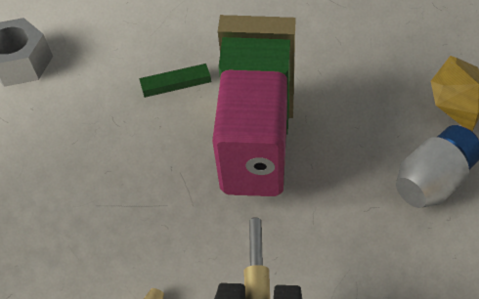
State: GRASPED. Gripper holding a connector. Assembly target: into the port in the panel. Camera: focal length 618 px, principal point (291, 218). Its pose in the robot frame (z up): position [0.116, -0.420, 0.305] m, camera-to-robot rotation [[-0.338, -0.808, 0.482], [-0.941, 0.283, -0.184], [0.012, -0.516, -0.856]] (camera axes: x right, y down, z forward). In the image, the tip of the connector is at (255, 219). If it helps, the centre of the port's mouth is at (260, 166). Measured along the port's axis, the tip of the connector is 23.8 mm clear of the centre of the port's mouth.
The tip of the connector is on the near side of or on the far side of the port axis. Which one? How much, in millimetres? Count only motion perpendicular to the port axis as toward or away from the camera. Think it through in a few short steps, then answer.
Leading end at (255, 219), port at (260, 166)
Gap along the axis ≈ 23.8 mm
Pushed straight in, it lands at (259, 159)
Its miss has a component of 6.5 px to the near side
Scale that way ≈ 1.71 px/mm
Offset = 6.5 / 1.71 = 3.8 mm
=> 3.8 mm to the near side
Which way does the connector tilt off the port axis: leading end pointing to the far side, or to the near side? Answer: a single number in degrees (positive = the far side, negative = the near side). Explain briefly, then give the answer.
Leading end at (255, 219)
20 mm back along its center line: (256, 276)
If it were straight, that would be at (250, 275)
The difference has a component of 0.9 px to the far side
At about 1.42 px/mm, that's 0.9 / 1.42 = 0.6 mm
Its tail end leans asin(0.6 / 20) = 2° that way, so its leading end points to the near side
=> -2
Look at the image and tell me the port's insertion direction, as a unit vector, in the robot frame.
[0.93, -0.37, 0.00]
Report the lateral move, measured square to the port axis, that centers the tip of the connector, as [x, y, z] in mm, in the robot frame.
[0.0, 0.0, -3.8]
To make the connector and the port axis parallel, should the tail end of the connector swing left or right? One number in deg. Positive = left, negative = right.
5
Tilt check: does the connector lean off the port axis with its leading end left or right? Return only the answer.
left
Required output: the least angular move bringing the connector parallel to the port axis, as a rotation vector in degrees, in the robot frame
[1, 2, -5]
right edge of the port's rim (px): (266, 166)
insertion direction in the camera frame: [0.04, -0.86, 0.52]
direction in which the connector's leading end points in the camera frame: [-0.05, -0.87, 0.48]
